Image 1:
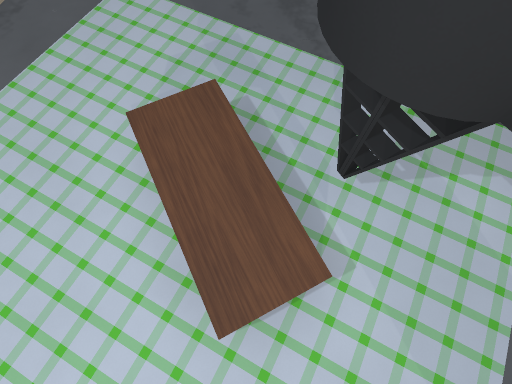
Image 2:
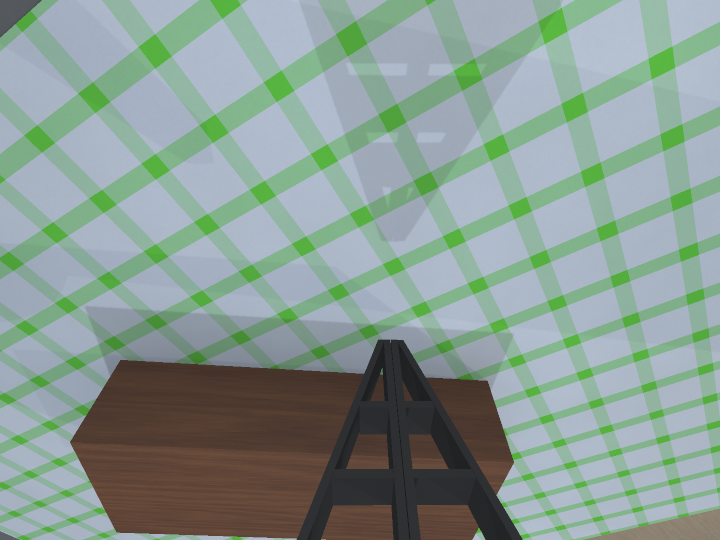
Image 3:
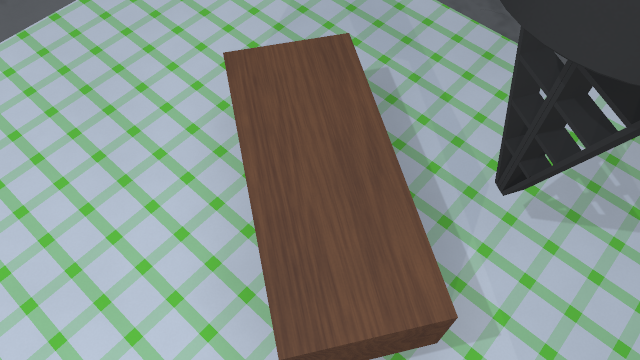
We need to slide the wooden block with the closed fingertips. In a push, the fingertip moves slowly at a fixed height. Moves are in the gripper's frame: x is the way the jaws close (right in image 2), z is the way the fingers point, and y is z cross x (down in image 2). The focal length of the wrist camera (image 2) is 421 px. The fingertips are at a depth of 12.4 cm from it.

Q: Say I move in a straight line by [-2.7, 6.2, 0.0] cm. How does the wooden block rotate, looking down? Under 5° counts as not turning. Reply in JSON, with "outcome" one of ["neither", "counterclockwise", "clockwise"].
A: {"outcome": "neither"}

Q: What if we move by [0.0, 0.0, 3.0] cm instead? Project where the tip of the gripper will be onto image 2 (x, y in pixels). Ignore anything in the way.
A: [384, 290]

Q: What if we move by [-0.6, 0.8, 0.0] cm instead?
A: [367, 371]

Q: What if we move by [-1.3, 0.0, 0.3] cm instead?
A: [347, 345]
